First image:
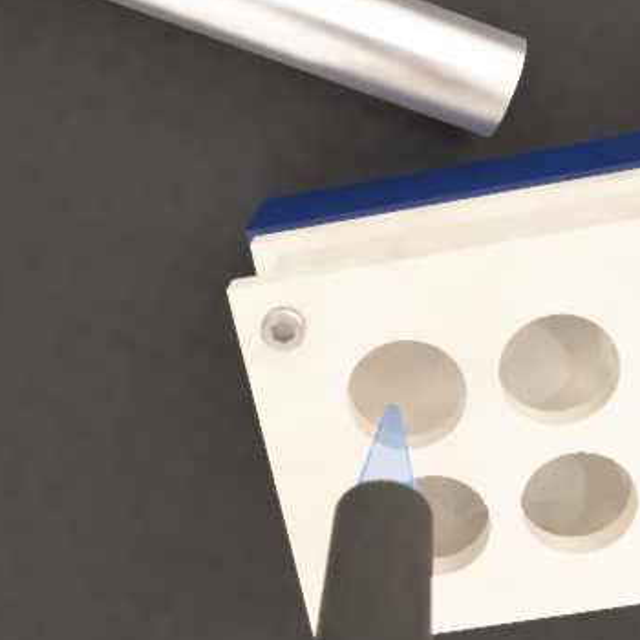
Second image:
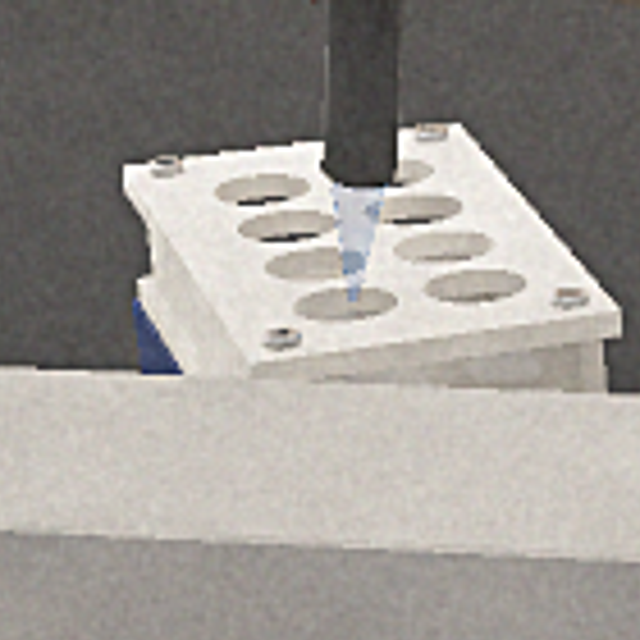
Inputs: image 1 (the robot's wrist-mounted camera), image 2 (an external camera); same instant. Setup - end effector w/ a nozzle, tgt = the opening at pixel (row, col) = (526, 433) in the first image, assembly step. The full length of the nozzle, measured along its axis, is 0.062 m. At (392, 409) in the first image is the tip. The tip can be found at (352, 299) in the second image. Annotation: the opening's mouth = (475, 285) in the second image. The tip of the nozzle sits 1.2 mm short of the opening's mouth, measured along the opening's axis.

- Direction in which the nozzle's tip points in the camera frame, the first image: [0.06, -0.42, 0.91]
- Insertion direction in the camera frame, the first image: [0.02, -0.28, 0.96]
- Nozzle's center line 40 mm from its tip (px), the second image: (365, 12)
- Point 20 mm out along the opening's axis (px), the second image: (461, 144)
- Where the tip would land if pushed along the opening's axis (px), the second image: (353, 307)
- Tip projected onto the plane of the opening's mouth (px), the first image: (392, 404)
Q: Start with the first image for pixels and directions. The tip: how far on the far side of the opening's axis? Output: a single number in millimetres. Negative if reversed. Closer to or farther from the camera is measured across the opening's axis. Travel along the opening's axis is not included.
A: -17
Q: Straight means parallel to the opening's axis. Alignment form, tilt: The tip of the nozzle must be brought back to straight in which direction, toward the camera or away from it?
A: The tip must be brought back 8° away from the camera.
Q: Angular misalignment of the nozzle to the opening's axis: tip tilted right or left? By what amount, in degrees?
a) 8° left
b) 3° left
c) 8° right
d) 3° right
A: d
